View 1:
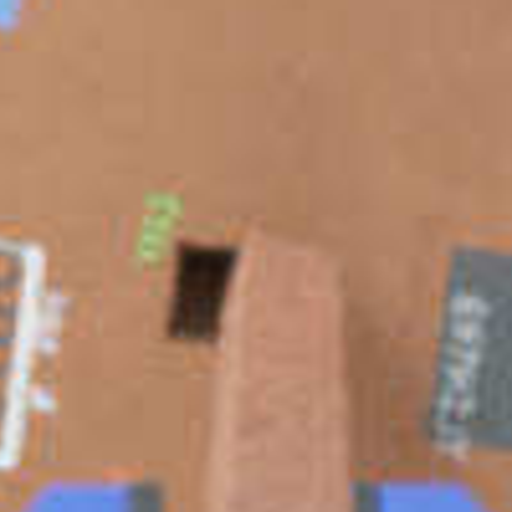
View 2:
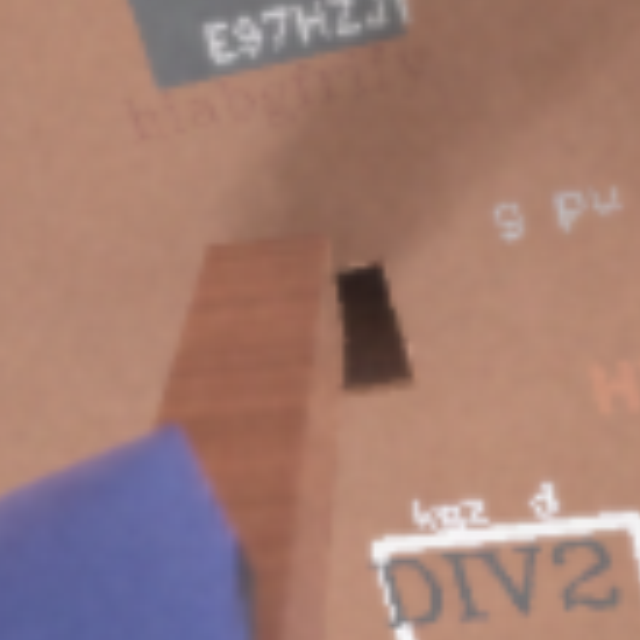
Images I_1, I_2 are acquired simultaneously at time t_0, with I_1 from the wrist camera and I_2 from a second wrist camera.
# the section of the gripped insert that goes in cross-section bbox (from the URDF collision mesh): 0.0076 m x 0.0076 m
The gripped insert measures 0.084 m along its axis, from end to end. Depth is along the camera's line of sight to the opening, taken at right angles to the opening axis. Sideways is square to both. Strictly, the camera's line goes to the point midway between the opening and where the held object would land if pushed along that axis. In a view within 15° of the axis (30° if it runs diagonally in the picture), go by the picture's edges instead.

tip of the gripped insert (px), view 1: [280, 284]
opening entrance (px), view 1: [222, 297]
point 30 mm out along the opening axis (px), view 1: [231, 398]
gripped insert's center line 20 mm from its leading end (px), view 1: [278, 389]
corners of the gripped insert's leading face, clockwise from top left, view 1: [248, 230], [337, 254], [312, 338], [223, 314]
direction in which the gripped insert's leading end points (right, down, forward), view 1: [0.03, -0.18, 0.98]
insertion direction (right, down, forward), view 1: [-0.02, -0.02, 1.00]
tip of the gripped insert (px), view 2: [276, 293]
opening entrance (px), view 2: [336, 334]
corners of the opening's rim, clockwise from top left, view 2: [259, 287], [380, 266], [413, 382], [294, 399]
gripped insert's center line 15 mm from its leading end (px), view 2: [256, 410]
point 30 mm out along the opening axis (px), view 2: [205, 621]
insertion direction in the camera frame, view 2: [0.27, -0.32, 0.91]
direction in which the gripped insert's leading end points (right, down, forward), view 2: [0.10, -0.31, 0.94]
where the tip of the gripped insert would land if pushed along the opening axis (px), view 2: [285, 277]
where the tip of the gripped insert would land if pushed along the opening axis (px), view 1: [278, 278]
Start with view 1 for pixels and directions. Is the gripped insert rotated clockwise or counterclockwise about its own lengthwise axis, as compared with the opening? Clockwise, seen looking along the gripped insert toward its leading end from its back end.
clockwise
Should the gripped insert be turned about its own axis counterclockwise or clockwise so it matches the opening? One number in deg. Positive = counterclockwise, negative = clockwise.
8
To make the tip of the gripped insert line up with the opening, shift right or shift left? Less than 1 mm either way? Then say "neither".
left
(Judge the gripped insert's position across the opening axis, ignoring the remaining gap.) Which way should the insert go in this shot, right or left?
It should go left.
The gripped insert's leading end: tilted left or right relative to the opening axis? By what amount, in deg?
3 degrees right
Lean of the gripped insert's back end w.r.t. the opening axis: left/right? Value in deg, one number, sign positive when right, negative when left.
-3
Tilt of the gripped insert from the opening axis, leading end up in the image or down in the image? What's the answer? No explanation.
up
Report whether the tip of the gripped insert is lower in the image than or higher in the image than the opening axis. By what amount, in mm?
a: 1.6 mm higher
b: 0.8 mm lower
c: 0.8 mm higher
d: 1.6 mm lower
a
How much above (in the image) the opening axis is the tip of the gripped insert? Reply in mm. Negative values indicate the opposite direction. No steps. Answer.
1.6
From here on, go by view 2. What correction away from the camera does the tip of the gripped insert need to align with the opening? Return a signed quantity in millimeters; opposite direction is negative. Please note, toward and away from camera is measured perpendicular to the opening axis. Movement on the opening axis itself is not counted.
2.0
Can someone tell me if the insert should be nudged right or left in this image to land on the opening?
It should be nudged right.
